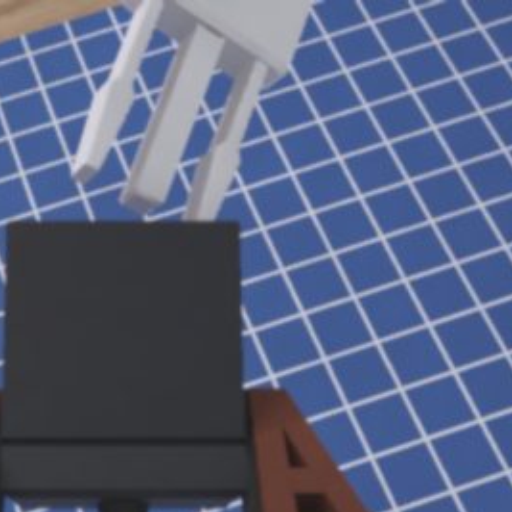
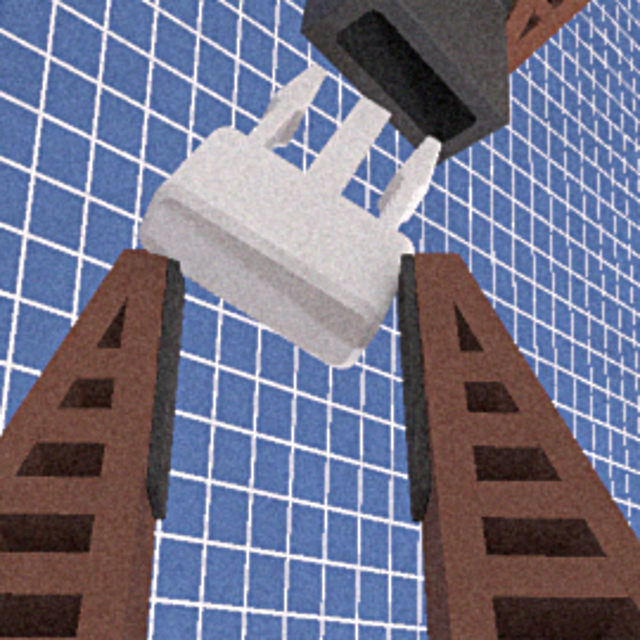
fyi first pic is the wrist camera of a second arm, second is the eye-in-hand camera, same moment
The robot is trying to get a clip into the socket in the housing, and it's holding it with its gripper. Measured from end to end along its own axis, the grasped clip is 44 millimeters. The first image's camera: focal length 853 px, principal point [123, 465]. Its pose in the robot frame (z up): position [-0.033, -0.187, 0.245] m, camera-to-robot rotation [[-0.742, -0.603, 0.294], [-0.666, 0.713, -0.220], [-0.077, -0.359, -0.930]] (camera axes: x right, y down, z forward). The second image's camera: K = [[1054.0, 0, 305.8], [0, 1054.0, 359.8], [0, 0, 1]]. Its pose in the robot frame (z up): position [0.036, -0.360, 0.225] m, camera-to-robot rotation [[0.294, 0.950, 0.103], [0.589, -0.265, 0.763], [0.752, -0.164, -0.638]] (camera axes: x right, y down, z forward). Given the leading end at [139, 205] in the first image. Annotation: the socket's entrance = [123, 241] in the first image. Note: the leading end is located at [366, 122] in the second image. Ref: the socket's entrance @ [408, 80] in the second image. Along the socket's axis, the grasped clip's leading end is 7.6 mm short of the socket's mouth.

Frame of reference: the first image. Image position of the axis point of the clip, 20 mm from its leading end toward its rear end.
[186, 80]
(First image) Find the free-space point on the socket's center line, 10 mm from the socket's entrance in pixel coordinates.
[123, 171]
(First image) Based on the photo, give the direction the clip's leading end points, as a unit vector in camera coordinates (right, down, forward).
[-0.34, 0.93, -0.14]
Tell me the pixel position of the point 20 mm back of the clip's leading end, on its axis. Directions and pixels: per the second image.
[322, 185]
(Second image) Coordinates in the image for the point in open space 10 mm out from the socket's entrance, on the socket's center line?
[406, 127]
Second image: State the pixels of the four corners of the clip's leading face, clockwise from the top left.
[313, 62], [442, 144], [418, 180], [293, 101]
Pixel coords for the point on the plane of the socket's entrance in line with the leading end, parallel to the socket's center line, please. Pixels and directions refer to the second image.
[369, 87]
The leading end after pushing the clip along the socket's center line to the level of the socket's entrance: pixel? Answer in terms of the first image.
[139, 256]
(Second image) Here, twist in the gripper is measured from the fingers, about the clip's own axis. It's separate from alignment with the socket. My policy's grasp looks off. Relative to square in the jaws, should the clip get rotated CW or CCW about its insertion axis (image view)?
CCW
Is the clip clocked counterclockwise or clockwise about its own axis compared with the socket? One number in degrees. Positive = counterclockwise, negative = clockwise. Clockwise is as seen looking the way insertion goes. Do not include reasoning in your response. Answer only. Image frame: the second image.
23.9
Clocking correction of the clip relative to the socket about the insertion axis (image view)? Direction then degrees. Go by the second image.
CW 23.9 deg
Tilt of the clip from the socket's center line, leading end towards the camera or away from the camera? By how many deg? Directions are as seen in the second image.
15.5° away
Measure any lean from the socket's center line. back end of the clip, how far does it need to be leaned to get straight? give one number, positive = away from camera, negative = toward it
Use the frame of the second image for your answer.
+15.5°
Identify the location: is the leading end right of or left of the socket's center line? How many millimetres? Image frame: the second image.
5 mm left
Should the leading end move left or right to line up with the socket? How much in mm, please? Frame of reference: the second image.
5 mm right
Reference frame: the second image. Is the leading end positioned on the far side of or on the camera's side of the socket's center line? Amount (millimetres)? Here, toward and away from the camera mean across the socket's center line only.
2 mm to the far side
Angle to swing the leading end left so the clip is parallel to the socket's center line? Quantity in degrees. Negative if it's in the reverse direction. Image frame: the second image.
12.6
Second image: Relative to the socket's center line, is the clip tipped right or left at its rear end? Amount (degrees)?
12.6° left
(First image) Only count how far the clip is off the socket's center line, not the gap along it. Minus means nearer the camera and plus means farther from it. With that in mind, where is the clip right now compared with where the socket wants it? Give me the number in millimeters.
+5 mm
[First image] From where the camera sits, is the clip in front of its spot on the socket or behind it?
behind
